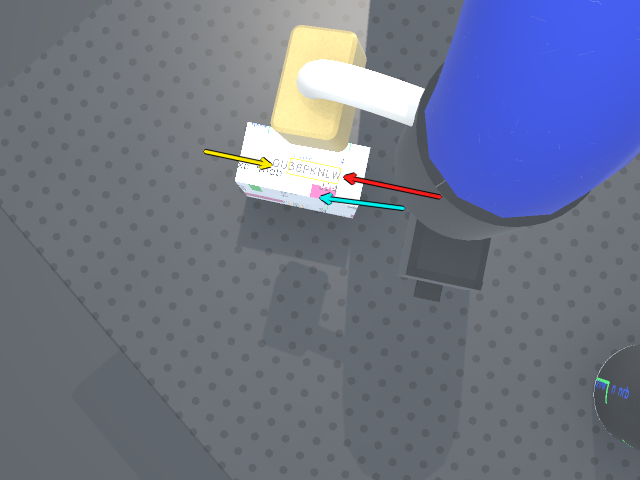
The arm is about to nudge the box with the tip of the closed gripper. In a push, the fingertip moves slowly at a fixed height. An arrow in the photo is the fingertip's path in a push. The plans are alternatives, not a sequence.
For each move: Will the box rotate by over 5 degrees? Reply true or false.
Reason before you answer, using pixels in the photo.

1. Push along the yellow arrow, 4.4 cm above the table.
Center of mass: (304, 173)
Path: (205, 151) to (269, 165)
The line of the push goes through the center of mass.
That leaves almost no lever to turn it.
Answer: false

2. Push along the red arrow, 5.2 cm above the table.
Center of mass: (304, 173)
Path: (439, 196) to (345, 177)
Looking along the push, its line passes 0.1 cm right of the center of mass.
That leaves almost no lever to turn it.
Answer: false
